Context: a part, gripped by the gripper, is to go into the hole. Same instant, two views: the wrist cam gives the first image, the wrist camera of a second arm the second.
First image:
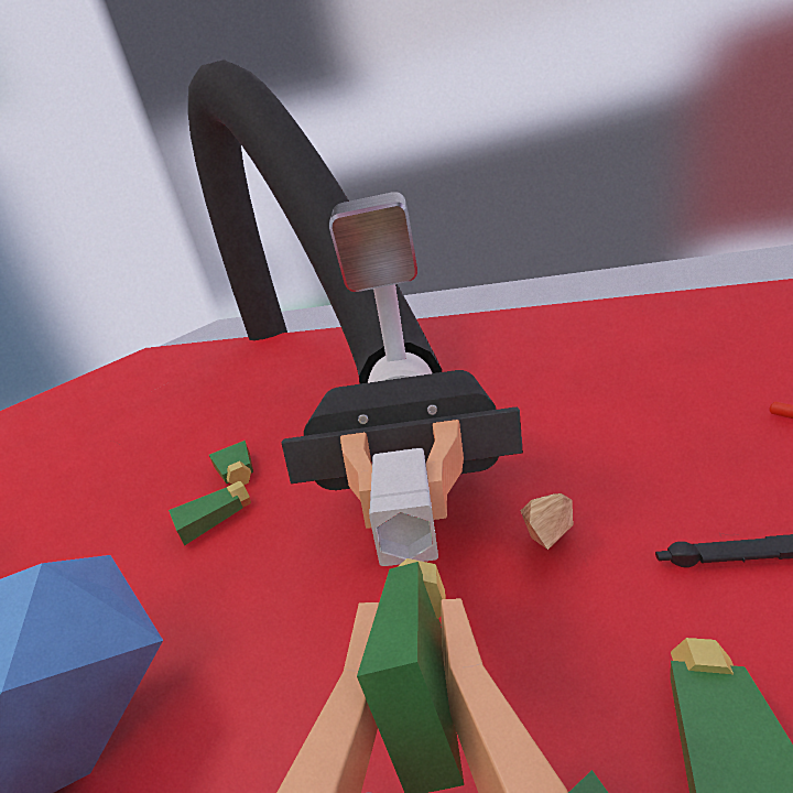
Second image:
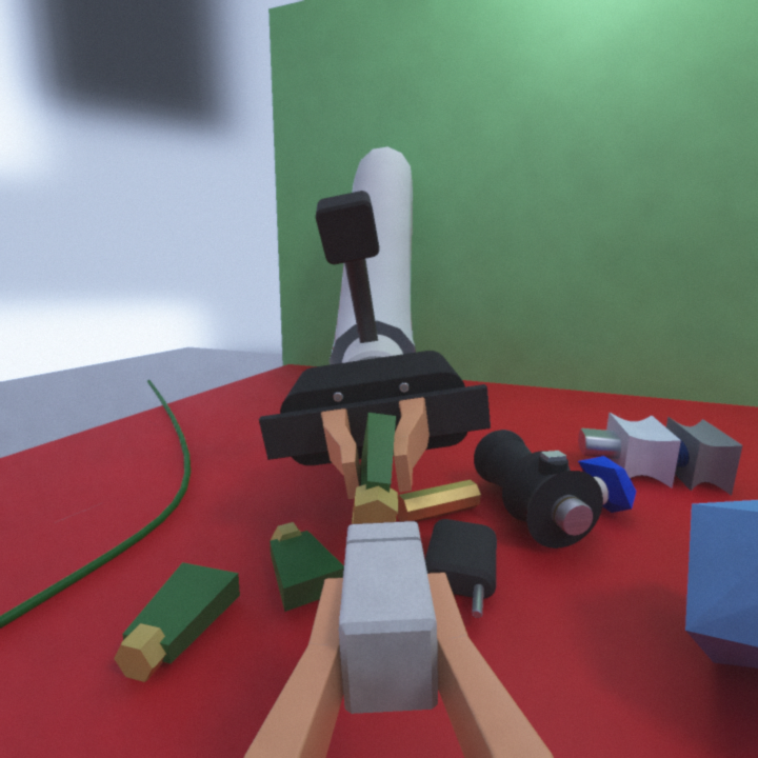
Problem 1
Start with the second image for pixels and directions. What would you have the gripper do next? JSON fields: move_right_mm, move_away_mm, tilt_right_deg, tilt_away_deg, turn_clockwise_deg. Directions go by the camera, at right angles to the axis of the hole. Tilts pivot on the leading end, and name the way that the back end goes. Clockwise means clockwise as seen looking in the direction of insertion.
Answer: {"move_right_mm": 2.7, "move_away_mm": 0.9, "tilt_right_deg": -2, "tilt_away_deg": 12, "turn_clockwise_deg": 11}
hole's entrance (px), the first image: (404, 536)
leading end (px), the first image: (415, 582)
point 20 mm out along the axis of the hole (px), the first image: (406, 584)
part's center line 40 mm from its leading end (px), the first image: (412, 705)
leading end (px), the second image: (374, 518)
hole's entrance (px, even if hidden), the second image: (384, 558)
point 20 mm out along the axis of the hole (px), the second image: (382, 520)
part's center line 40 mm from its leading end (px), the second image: (377, 450)
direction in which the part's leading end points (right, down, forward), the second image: [-0.02, 0.43, -0.90]
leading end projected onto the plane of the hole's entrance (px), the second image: (375, 555)
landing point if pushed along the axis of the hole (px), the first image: (412, 533)

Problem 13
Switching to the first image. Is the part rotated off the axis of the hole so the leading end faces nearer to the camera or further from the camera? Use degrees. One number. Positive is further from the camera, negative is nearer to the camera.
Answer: 12

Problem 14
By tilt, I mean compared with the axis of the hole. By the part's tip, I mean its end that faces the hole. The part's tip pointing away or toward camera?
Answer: away
